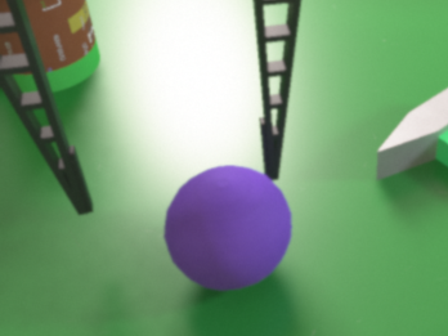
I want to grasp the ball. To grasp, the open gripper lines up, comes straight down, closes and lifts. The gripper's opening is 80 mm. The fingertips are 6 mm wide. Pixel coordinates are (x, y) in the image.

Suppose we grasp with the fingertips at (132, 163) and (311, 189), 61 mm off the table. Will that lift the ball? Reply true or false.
false
